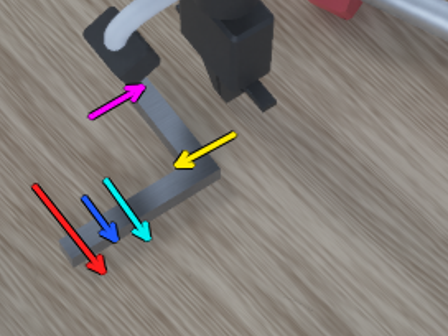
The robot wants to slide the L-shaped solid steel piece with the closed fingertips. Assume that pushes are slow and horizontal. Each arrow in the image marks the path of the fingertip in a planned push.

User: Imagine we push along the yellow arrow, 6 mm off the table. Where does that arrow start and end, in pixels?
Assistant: From (233, 134) to (177, 165)

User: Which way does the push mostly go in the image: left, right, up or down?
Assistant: left

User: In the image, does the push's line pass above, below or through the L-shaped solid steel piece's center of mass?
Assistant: Through it

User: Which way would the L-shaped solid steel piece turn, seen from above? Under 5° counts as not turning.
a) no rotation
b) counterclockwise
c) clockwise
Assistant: a
